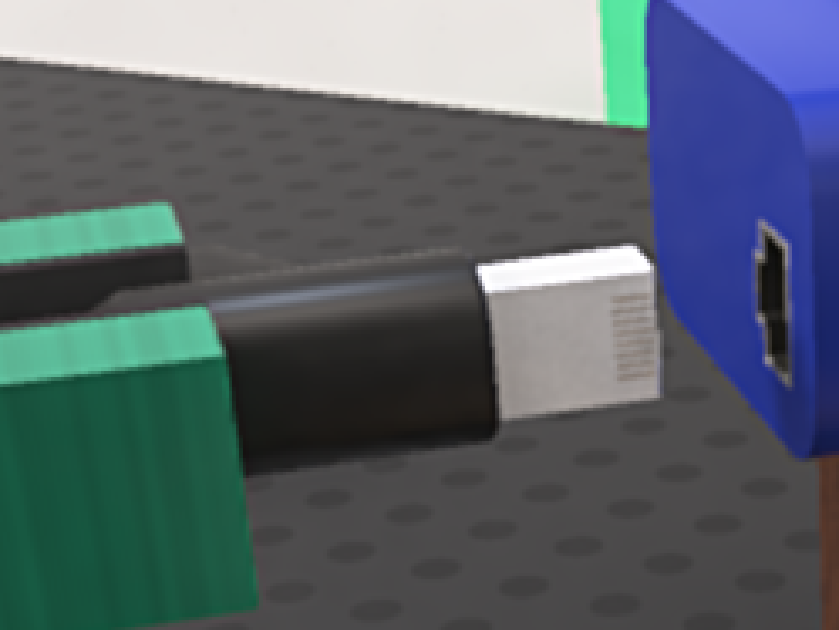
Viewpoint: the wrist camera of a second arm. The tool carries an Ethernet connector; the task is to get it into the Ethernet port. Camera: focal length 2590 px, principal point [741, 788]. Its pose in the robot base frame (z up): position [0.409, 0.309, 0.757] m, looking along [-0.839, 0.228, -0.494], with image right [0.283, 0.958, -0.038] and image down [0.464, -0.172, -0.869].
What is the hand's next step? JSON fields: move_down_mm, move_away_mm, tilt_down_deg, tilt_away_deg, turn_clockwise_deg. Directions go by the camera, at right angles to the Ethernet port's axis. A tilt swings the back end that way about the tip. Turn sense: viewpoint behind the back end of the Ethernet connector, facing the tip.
{"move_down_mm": 0.0, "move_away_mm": 0.0, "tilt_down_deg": 0, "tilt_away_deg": 0, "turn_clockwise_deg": 0}
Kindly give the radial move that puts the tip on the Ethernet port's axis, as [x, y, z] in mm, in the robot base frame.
[0.0, 0.0, 0.0]
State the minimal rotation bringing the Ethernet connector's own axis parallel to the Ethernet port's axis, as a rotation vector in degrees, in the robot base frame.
[0, 0, 0]
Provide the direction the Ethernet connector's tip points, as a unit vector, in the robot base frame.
[0.00, 1.00, 0.00]
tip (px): [649, 321]
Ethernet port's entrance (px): [776, 304]
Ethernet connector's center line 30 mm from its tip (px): [308, 368]
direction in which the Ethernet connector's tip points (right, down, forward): [0.96, -0.17, 0.23]
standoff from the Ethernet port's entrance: 11.7 mm
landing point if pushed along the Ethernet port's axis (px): [776, 304]
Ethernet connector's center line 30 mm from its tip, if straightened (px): [308, 367]
